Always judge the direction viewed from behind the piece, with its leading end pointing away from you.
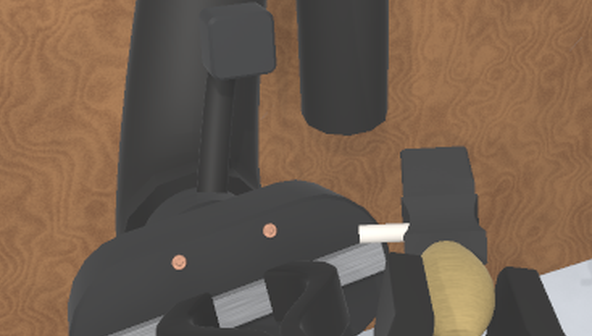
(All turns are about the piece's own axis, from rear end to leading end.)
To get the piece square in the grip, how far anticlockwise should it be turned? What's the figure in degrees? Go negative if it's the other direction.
-13

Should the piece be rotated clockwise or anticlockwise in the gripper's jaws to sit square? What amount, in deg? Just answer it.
13° clockwise
